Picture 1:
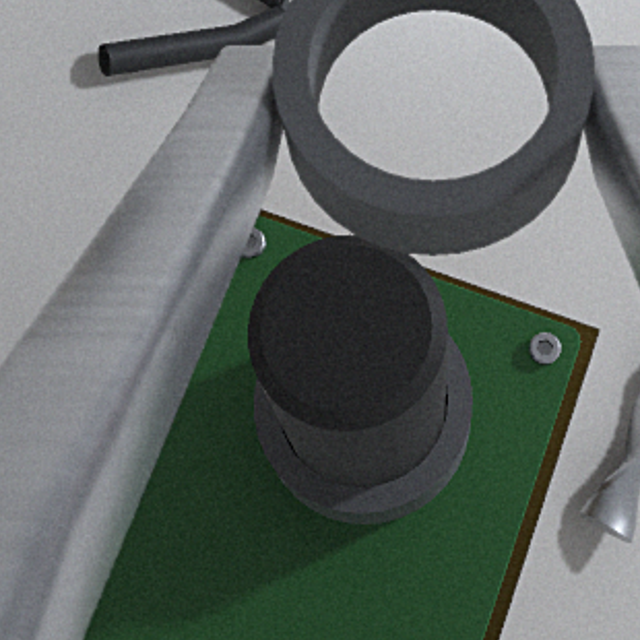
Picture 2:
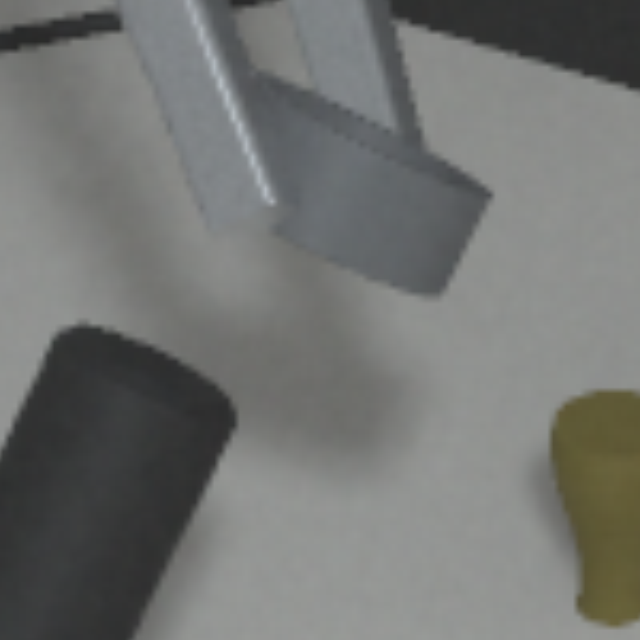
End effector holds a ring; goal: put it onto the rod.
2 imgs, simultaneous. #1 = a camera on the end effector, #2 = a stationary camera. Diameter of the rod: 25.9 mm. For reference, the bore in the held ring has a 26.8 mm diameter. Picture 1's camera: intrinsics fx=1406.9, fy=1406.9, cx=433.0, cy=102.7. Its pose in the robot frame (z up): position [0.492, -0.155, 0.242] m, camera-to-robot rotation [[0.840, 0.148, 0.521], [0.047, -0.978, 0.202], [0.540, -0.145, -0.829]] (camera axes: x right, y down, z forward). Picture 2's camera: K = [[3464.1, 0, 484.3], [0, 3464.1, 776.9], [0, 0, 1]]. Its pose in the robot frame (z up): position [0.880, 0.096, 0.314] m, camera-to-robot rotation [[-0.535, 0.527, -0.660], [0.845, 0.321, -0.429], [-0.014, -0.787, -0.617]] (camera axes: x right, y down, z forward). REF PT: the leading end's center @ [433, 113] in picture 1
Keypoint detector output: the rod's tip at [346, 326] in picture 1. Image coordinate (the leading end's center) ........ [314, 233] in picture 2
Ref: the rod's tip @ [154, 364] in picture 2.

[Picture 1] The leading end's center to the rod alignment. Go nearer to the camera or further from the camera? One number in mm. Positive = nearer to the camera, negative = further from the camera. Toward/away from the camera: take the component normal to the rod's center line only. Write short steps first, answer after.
Picture 1: leading end at [433, 113], rod at [346, 326]
Picture 2: leading end at [314, 233], rod at [154, 364]
Let g be the gap along the axis, d the offset away from picture 1's camera, and s the offset to the right in picture 1
s ≈ 12.9 mm
In picture 1 it looks 21.5 mm out along the axis: 0.26 g + 0.96 d - 0.13 s = 21.5
In picture 2 it looks 22.9 mm out along the axis: 0.98 g - 0.07 d - 0.16 s = 22.9
Solving: g = 26.7 mm, d = 16.9 mm
=> 16.9

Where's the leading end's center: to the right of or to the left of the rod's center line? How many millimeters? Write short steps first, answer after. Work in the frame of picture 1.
Leading end at [433, 113], rod at [346, 326]
Gap along the axis ≈ 26.6 mm
Pushed straight on, it lands at [433, 191]
Its miss has a component of 98.8 px to the right
Scale that way ≈ 7.67 px/mm
Offset = 98.8 / 7.67 = 12.9 mm
=> 12.9 mm right
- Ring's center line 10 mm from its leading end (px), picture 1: [433, 77]
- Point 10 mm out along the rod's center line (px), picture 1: [342, 305]
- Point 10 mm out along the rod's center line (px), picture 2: [187, 294]
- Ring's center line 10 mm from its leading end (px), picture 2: [351, 159]
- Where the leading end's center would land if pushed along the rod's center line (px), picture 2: [220, 426]
